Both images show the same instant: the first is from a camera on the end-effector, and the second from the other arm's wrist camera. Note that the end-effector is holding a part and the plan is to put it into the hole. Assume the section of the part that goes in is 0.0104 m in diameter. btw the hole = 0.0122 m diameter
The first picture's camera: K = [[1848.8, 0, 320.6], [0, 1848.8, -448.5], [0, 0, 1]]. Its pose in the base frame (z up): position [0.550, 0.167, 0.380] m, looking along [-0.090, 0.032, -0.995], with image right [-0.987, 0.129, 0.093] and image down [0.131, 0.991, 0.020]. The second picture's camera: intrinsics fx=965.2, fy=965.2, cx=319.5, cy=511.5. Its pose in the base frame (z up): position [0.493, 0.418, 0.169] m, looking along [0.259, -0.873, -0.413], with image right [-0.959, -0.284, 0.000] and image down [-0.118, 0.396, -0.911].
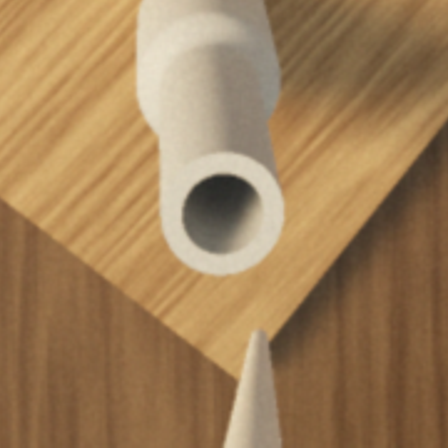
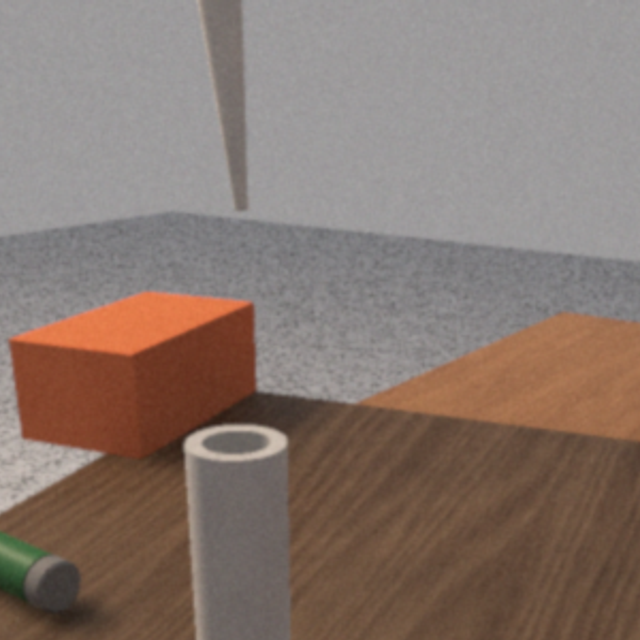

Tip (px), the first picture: (259, 337)
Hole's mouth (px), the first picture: (222, 213)
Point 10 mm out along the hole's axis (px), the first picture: (225, 240)
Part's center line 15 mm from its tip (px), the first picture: (256, 394)
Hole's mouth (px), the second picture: (236, 442)
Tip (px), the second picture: (241, 210)
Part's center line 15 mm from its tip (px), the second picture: (231, 107)
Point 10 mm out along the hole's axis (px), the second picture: (234, 387)
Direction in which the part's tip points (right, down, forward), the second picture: [0.08, 0.92, 0.38]
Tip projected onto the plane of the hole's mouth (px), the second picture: (249, 446)
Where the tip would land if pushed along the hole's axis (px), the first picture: (243, 218)
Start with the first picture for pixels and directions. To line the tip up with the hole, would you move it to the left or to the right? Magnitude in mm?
2.9 mm left
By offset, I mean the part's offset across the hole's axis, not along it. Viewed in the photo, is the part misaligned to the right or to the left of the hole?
Right
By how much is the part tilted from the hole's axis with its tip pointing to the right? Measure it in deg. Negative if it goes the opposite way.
+5
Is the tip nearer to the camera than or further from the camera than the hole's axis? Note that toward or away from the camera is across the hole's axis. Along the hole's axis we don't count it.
Further
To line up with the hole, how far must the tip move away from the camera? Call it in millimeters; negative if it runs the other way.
-1.2
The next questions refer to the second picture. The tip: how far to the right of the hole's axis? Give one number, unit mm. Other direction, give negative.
+2.3
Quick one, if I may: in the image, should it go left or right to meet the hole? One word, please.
left
